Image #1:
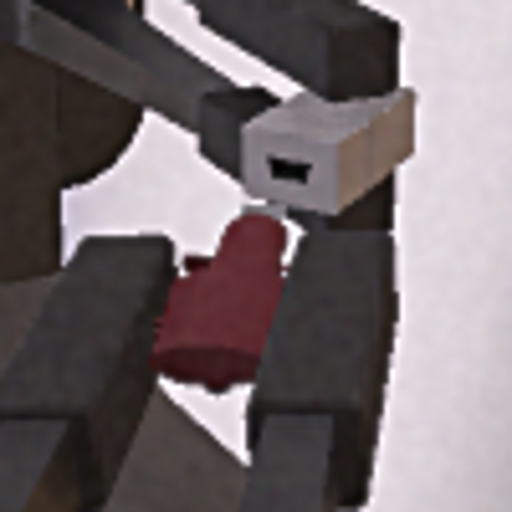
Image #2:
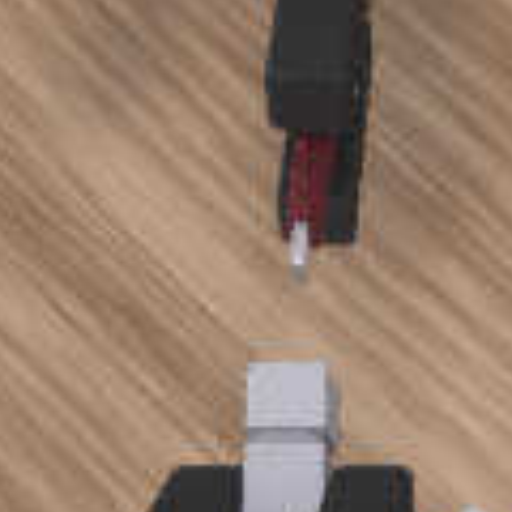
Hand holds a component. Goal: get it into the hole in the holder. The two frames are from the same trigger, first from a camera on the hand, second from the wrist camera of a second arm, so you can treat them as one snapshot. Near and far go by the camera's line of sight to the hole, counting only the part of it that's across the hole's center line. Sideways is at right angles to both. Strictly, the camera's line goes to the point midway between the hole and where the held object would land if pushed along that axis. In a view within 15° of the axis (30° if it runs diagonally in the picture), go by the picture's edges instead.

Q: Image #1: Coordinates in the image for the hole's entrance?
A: (288, 170)
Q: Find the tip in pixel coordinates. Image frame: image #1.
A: (265, 211)
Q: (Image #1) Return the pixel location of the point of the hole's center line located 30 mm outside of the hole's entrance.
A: (151, 264)
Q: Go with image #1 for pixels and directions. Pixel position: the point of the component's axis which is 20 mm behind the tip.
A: (237, 288)
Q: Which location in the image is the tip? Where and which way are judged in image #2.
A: (299, 274)
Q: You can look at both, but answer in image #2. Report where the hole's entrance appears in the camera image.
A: (296, 377)
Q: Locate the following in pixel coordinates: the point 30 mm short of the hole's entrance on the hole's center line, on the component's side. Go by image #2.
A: (306, 138)
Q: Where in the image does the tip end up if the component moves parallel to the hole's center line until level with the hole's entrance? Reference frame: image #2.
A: (294, 388)
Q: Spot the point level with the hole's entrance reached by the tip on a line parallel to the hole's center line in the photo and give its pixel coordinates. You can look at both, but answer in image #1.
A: (325, 169)
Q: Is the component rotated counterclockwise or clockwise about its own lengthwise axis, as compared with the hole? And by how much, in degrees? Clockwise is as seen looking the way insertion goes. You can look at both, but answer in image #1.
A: Can't tell exactly from this view: somewhere between 28° clockwise and 7° counterclockwise. I'd look again from closer, or from another side.
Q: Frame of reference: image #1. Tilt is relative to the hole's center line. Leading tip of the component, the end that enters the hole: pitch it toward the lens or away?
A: Toward the lens
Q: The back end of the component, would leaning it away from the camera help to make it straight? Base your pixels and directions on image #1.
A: Yes
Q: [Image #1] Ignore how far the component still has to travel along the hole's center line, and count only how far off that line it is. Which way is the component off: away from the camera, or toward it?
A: toward
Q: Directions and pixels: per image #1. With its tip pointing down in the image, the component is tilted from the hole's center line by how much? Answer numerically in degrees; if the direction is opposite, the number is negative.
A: -13
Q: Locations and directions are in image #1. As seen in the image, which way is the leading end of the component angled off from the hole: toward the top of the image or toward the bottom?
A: top
